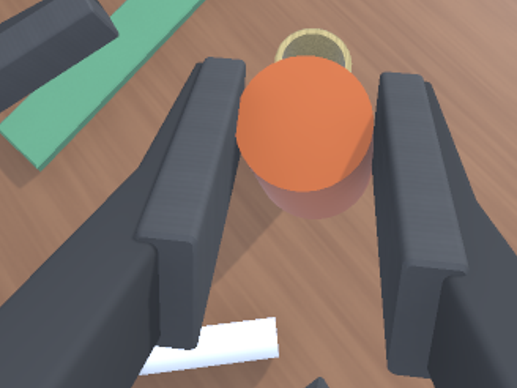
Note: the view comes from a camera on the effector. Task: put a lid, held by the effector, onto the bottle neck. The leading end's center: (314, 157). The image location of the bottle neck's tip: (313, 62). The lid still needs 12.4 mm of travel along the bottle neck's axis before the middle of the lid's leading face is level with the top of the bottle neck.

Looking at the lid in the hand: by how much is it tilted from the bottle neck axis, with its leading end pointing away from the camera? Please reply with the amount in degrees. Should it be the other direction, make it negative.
-1
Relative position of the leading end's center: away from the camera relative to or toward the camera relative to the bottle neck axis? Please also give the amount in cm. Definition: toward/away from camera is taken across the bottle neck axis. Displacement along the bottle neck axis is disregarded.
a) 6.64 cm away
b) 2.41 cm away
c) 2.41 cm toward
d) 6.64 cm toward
c
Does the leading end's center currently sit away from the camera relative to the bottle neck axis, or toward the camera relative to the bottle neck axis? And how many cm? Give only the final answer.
2.41 cm toward
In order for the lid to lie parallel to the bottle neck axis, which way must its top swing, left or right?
right
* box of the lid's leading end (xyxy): [256, 101, 373, 219]
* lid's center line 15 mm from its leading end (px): (307, 133)
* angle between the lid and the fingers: 52 degrees
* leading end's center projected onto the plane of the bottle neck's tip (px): (312, 172)
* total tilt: 6 degrees
